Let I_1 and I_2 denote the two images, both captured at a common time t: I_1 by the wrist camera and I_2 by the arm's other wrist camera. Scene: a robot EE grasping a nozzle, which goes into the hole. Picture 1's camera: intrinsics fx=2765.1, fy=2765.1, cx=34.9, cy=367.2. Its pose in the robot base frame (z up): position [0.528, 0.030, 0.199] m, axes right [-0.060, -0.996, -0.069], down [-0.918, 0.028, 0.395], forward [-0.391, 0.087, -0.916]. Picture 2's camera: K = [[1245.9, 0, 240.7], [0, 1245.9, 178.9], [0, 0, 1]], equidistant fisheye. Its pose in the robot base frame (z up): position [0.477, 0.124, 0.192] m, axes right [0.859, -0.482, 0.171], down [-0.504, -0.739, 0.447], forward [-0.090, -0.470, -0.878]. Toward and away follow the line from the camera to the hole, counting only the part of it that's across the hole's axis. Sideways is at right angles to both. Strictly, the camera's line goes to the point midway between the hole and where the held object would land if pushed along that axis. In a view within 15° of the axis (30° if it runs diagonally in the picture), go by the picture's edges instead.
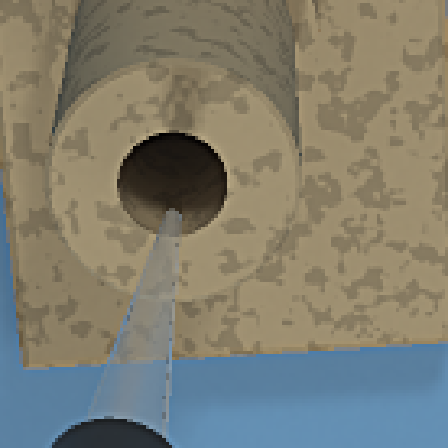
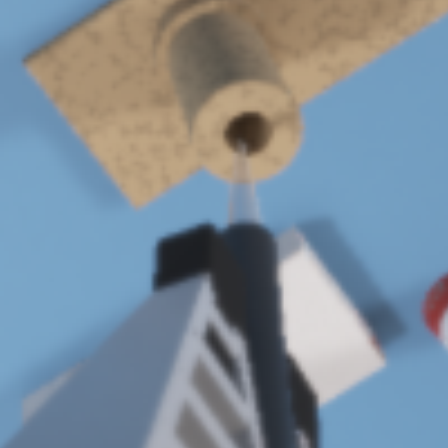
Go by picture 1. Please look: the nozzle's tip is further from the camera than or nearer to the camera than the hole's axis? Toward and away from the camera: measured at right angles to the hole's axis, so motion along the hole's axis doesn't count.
further
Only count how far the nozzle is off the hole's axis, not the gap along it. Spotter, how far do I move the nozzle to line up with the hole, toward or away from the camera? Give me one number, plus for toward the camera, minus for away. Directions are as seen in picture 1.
+1.7 mm
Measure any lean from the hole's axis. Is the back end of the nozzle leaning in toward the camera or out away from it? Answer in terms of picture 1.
away
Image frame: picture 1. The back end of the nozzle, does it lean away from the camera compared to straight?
Yes
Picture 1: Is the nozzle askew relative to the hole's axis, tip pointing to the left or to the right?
right
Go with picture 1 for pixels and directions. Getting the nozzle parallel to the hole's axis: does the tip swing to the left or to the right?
left
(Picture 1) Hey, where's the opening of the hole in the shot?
[172, 184]
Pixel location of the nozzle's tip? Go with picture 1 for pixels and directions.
[173, 216]
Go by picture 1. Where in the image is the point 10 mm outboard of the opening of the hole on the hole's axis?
[169, 235]
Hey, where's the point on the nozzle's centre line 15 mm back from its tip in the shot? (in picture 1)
[149, 324]
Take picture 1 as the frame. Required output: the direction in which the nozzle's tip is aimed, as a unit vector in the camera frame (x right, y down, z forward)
[0.15, -0.51, 0.85]
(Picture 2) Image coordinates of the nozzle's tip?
[241, 144]
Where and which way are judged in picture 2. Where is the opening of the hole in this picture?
[248, 133]
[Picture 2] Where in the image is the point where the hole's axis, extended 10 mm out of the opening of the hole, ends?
[260, 161]
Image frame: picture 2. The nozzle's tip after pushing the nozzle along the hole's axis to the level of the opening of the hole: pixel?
[239, 139]
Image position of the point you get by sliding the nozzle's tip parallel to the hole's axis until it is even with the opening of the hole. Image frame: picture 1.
[173, 207]
